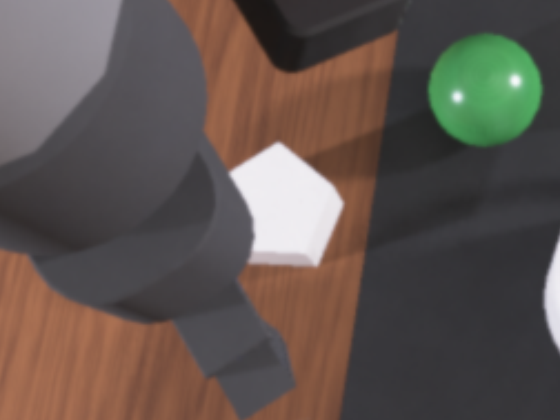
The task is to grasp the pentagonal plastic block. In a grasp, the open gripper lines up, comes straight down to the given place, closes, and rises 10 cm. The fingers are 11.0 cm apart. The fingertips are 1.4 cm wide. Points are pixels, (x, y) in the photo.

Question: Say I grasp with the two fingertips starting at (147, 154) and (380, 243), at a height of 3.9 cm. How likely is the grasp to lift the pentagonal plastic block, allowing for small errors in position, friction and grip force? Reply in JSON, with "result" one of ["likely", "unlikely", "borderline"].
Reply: {"result": "borderline"}
